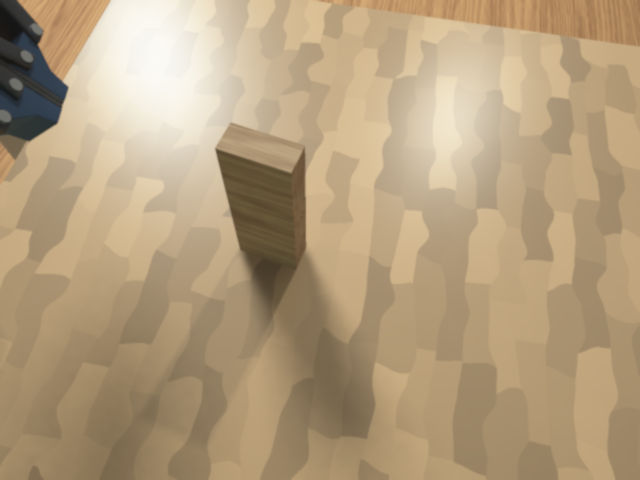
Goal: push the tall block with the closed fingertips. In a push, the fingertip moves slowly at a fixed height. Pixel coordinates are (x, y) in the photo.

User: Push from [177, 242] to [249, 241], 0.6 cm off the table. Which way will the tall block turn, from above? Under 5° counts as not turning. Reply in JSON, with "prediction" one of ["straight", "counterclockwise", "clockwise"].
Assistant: {"prediction": "straight"}
